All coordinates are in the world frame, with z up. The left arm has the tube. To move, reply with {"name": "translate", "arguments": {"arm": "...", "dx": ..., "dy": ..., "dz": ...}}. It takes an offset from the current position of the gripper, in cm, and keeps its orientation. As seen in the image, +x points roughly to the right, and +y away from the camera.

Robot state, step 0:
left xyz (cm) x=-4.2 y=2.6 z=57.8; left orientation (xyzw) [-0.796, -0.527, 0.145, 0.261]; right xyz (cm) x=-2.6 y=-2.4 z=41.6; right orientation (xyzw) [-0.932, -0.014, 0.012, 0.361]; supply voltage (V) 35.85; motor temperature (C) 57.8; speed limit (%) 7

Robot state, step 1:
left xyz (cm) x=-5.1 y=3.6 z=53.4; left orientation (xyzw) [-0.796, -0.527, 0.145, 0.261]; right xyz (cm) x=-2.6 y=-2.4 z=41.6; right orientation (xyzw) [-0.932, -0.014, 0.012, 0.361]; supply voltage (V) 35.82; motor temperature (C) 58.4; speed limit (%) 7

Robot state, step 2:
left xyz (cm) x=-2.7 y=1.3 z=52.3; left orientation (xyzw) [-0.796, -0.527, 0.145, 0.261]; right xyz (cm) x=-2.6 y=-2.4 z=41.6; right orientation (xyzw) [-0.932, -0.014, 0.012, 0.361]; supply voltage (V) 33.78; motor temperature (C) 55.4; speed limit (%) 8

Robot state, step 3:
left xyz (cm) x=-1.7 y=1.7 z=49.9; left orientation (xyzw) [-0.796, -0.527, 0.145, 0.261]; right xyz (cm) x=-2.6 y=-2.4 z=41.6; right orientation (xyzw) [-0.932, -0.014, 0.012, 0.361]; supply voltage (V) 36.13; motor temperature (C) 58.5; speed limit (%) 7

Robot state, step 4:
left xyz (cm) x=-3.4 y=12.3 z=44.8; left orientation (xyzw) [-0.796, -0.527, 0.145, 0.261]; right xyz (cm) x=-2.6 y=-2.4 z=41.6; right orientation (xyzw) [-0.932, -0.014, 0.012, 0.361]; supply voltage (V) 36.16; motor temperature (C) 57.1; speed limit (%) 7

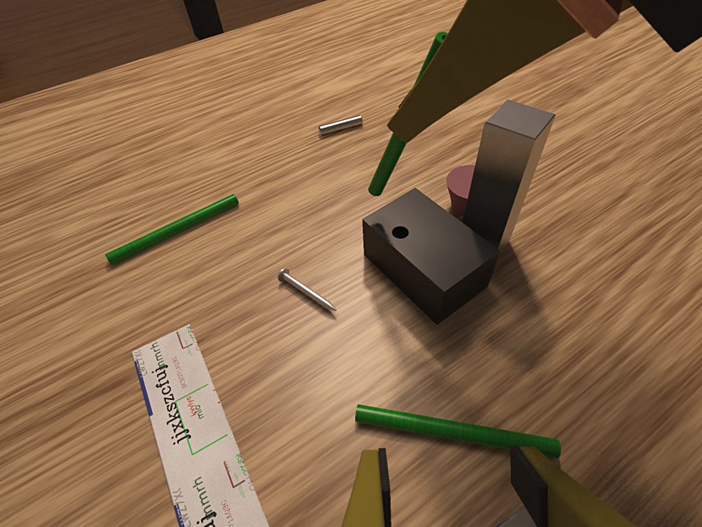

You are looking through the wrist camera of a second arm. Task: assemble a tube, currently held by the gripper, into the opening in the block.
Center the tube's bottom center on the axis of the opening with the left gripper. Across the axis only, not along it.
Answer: {"name": "translate", "arguments": {"arm": "left", "dx": 1.5, "dy": -1.8, "dz": 0.0}}

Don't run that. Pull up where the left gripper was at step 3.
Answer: x=-1.7 y=1.7 z=49.9
